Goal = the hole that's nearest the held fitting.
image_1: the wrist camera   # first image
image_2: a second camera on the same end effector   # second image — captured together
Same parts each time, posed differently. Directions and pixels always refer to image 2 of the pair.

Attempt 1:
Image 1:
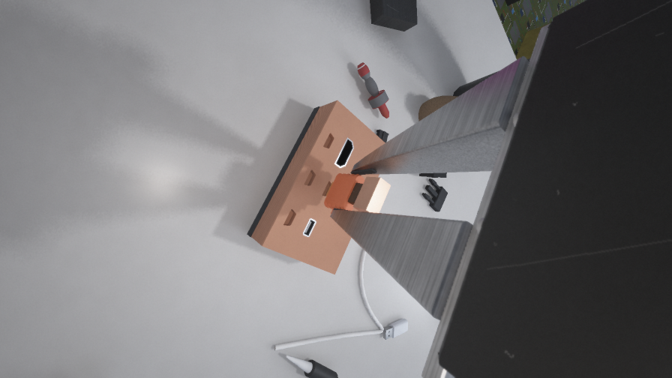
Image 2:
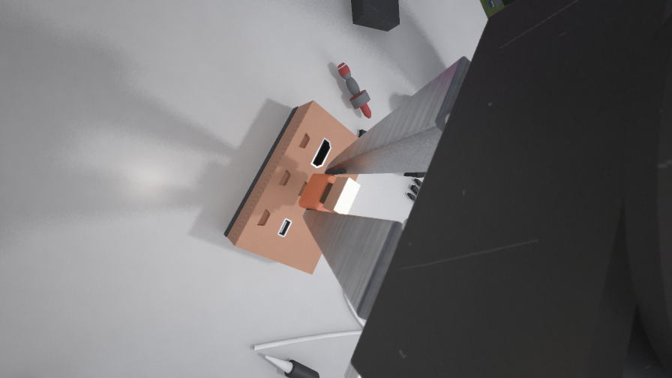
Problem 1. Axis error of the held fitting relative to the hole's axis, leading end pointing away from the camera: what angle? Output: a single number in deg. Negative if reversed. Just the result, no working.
0.0
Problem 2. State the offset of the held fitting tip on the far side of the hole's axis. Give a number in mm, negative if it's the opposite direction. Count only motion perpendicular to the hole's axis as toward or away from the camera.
0.0
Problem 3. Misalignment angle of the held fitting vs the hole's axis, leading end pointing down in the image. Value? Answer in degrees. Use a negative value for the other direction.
0.0
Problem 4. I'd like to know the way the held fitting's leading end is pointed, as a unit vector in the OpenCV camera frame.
[-0.55, -0.08, 0.83]

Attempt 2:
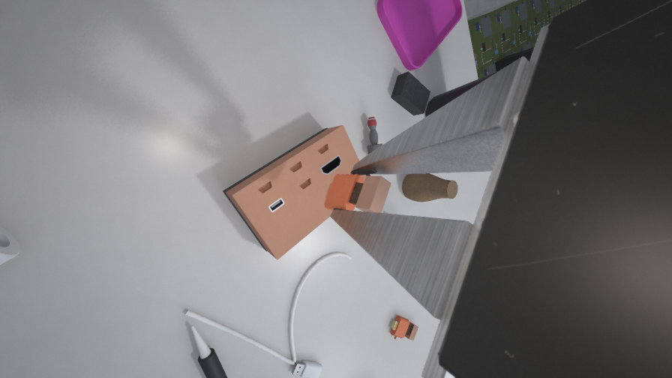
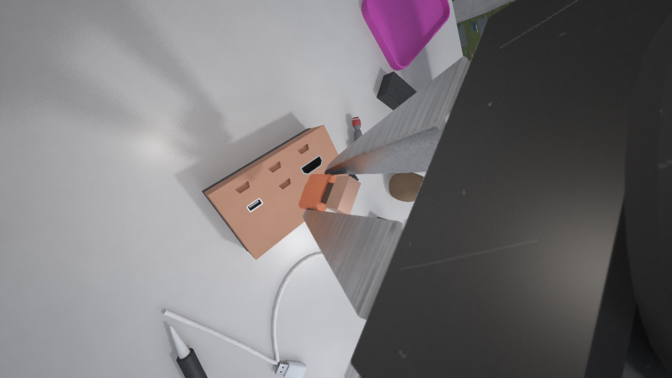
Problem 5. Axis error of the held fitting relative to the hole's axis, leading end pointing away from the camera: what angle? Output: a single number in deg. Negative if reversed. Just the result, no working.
-2.6
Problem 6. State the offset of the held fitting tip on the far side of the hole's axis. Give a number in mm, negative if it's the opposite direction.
-0.9
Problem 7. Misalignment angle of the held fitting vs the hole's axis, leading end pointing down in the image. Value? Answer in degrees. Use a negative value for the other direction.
2.5
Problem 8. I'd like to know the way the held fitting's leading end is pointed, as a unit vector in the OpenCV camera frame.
[-0.60, -0.04, 0.80]

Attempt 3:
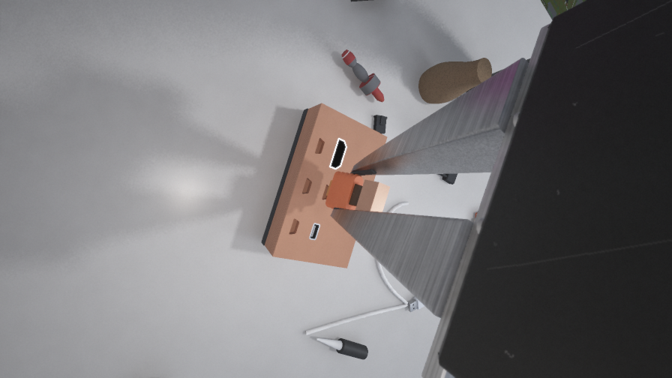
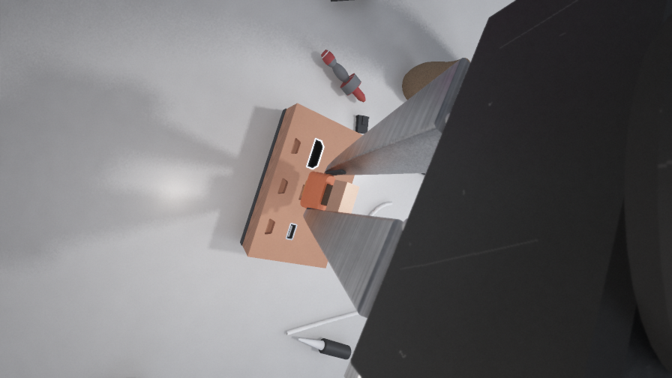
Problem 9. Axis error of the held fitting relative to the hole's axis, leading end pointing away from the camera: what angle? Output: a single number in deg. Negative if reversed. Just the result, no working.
-7.1
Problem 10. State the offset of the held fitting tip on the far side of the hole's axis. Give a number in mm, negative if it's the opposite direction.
-3.6
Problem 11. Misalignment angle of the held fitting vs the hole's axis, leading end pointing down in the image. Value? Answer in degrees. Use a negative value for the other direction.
-0.2
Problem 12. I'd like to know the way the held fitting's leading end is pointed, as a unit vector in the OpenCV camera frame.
[-0.57, -0.15, 0.81]

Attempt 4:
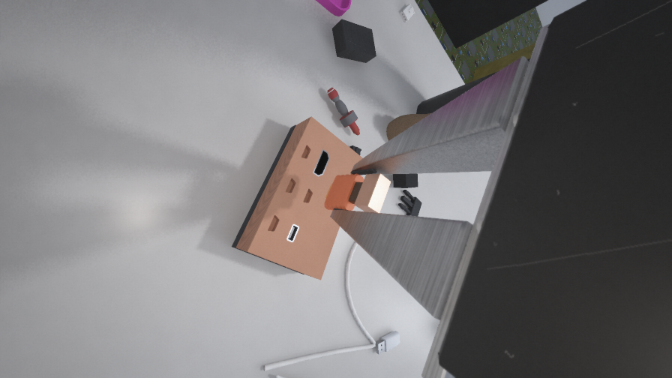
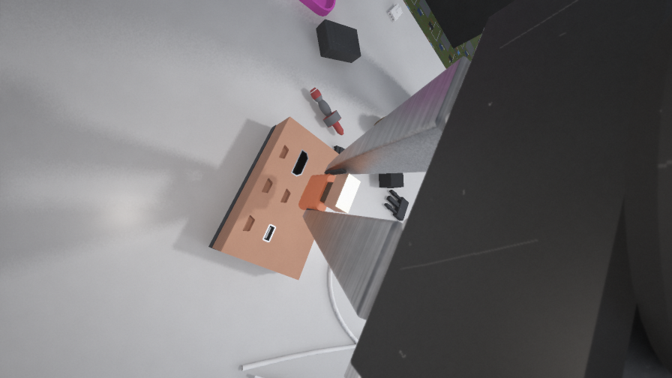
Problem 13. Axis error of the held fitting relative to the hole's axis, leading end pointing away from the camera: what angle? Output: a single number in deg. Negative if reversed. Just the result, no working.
3.2
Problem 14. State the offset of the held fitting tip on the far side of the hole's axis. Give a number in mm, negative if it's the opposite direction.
4.5
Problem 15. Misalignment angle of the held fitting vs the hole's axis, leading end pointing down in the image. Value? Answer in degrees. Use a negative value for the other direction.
-4.5
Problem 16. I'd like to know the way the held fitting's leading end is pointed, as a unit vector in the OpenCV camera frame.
[-0.58, 0.00, 0.82]
